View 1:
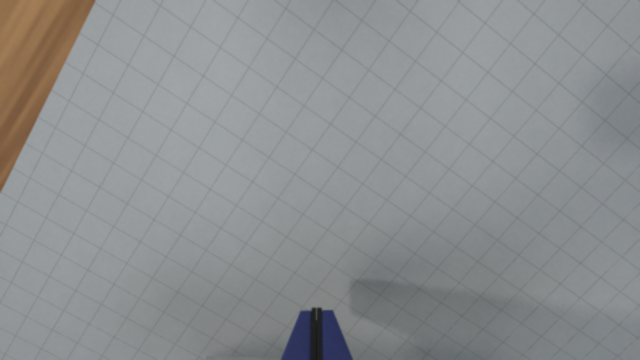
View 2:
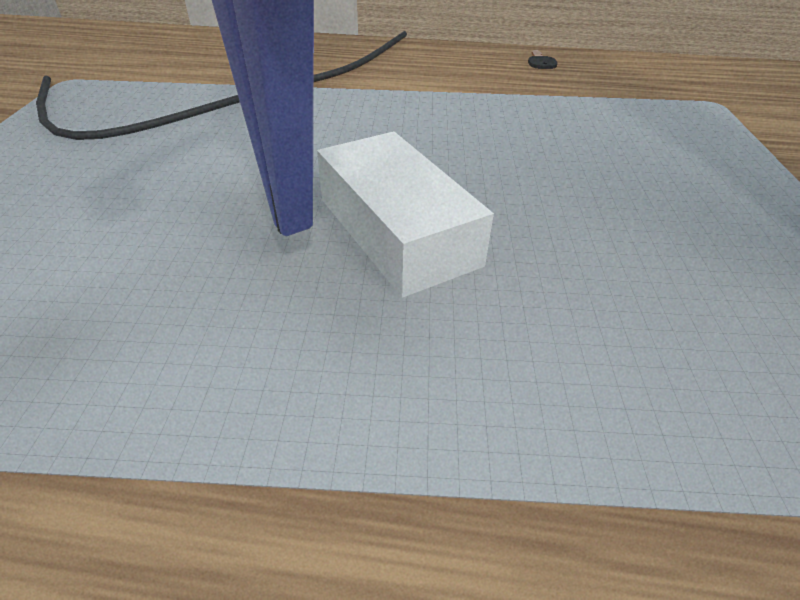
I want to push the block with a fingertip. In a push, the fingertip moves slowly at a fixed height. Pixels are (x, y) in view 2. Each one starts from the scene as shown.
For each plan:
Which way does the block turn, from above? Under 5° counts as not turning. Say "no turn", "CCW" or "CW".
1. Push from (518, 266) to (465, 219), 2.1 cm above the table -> CCW
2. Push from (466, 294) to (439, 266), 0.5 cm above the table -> no turn
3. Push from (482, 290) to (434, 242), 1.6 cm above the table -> no turn
